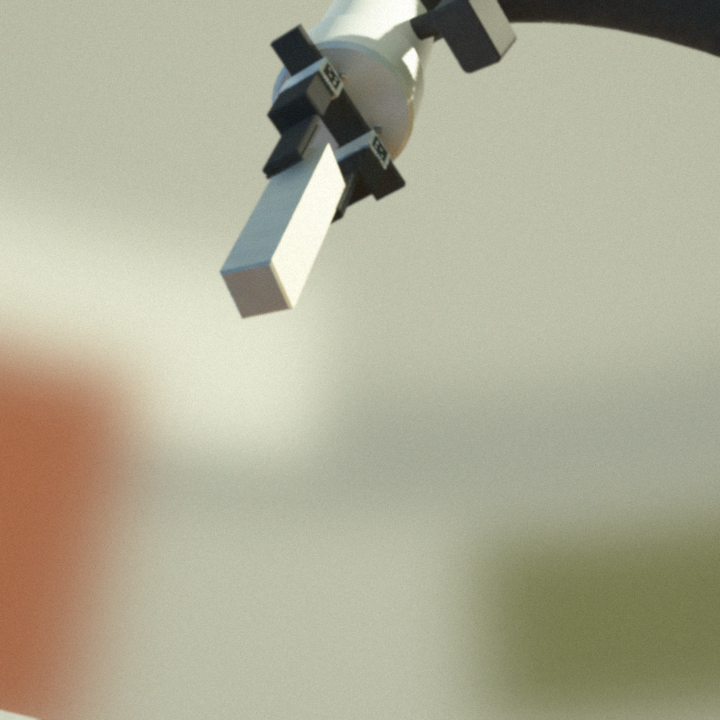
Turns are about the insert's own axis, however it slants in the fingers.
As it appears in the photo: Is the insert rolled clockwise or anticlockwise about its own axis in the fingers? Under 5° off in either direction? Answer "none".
clockwise
